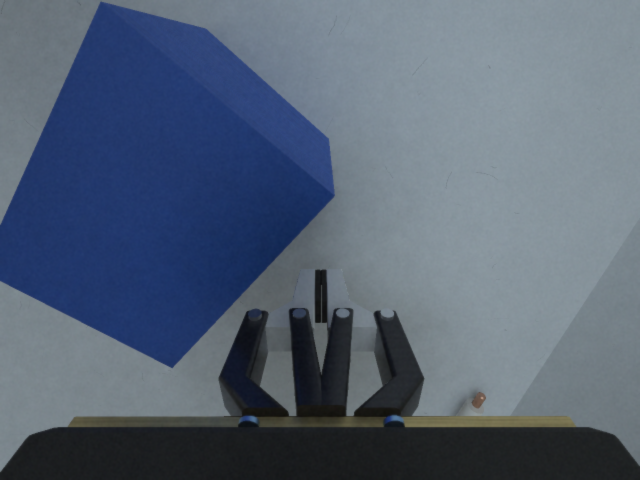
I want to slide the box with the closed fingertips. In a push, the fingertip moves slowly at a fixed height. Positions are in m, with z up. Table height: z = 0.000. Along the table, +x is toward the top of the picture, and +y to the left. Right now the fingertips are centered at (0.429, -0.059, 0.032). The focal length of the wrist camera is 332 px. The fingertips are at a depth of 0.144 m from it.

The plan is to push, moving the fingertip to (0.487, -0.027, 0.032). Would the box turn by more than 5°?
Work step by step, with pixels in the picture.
The push goes from (321, 280) to (229, 144).
In the picture, it goes mostly up.
The center of mass is at (189, 191). Projected to the push's height, it's at (192, 188).
The push's line passes right of the center of mass.
Pushing up, right of the center of mass, turns it counterclockwise.
Answer: Yes
